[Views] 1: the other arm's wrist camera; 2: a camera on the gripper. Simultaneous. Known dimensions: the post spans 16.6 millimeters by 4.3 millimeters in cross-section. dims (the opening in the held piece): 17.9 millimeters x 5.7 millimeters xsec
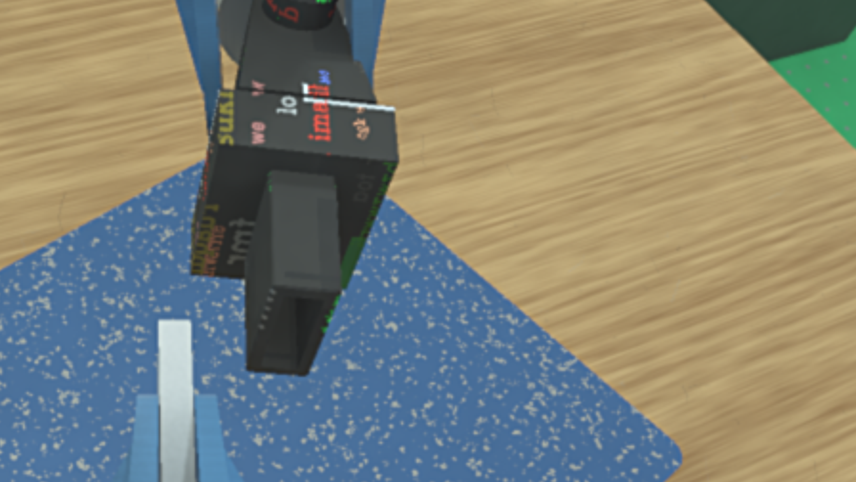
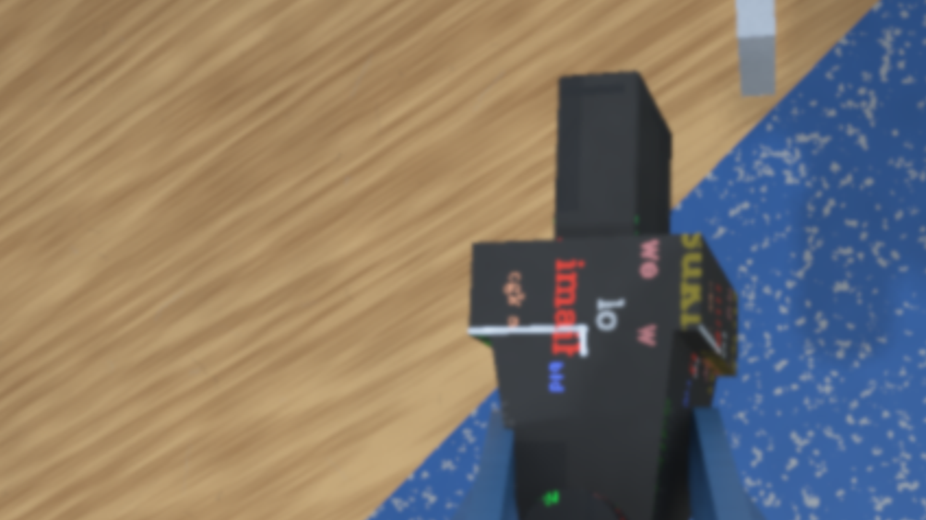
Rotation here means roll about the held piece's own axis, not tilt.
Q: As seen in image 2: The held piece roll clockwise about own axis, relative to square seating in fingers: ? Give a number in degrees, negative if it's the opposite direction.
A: -13

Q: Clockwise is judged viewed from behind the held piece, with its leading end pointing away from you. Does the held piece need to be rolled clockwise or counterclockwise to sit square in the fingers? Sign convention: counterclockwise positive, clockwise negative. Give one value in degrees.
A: -13

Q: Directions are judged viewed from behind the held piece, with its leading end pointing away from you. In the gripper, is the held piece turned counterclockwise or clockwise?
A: Counterclockwise
